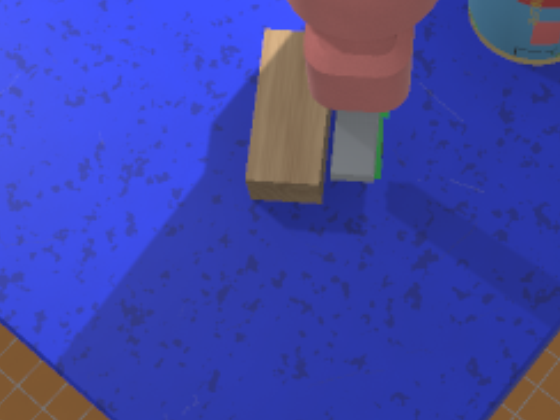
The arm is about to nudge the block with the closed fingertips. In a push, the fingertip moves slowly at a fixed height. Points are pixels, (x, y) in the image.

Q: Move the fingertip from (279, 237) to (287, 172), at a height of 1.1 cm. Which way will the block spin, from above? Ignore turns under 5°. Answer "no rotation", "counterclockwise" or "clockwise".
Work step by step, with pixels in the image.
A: In the image, it goes mostly up.
The center of mass is at (293, 115).
The push's line passes through the center of mass.
Pushing up, through the center of mass, slides it with almost no turn.
Answer: no rotation
